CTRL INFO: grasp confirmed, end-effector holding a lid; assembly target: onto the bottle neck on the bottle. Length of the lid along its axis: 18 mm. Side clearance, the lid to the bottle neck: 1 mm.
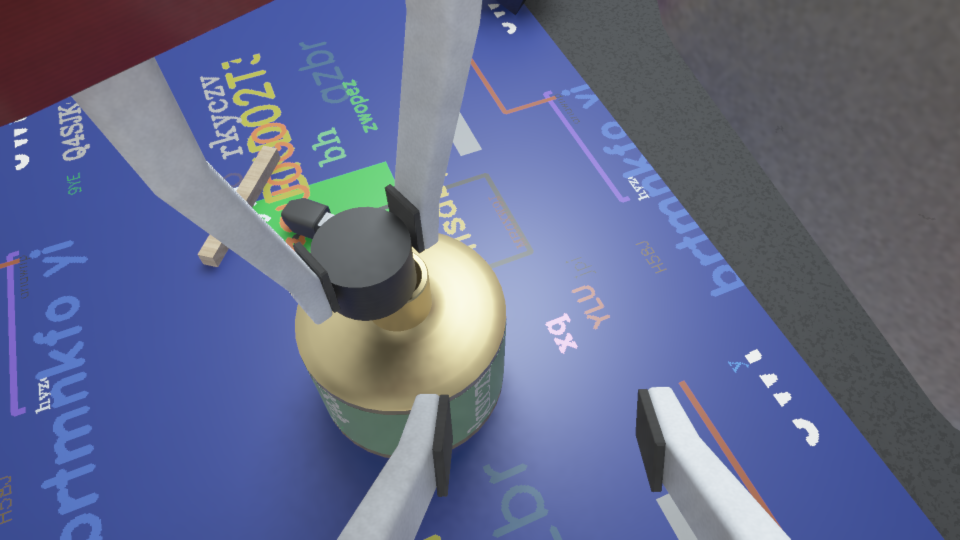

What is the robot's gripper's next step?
Move the lid 7.2 mm right and 4.1 mm to the far side. Then slide it straight on.
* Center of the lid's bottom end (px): [370, 281]
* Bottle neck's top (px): [393, 276]
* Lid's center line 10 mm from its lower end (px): [365, 262]
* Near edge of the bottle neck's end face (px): [400, 303]
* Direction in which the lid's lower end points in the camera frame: [0.01, 0.56, 0.83]
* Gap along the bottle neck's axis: 6.2 mm
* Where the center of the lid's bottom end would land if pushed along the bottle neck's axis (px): [373, 292]
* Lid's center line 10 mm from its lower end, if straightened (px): [365, 261]
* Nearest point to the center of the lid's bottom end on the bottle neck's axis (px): [391, 264]
